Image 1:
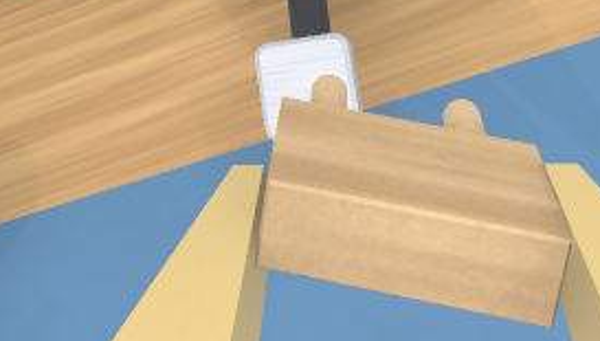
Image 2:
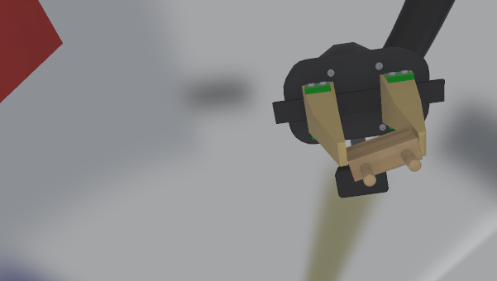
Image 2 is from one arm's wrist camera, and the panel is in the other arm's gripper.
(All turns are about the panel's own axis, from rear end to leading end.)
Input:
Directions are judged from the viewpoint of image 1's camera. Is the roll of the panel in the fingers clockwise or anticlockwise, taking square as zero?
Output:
clockwise
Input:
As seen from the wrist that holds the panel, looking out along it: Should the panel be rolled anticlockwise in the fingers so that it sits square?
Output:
yes
